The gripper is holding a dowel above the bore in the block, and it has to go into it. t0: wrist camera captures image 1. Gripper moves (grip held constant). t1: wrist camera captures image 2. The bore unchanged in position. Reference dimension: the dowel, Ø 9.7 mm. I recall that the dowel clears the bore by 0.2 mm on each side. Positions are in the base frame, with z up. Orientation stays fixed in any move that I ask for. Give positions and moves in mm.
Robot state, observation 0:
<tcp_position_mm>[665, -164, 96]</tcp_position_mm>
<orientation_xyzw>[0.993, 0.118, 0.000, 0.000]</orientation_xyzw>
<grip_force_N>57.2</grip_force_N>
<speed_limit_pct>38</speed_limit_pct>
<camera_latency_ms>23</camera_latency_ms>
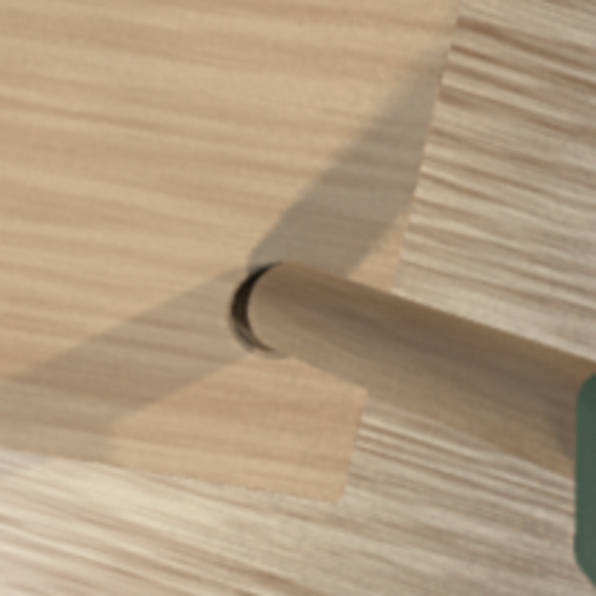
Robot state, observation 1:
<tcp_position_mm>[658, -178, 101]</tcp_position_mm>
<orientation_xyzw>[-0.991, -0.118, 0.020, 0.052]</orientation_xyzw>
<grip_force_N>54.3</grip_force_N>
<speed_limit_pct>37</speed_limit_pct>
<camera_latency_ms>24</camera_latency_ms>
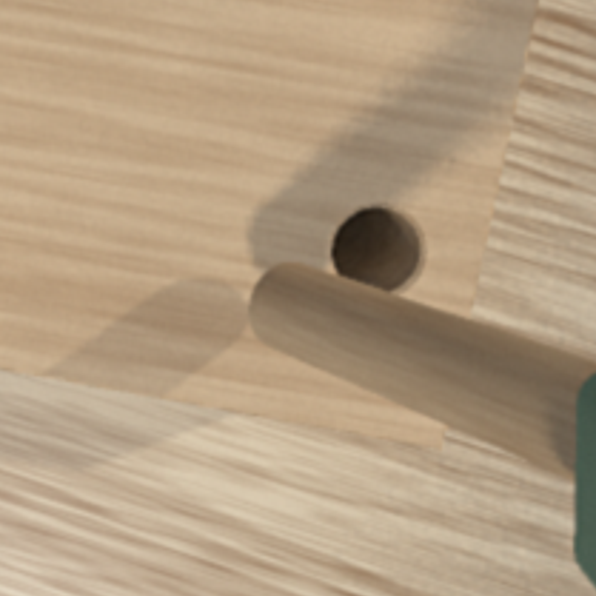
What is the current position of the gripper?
[658, -178, 101]
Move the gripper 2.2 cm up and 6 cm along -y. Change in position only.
[0, -60, 22]
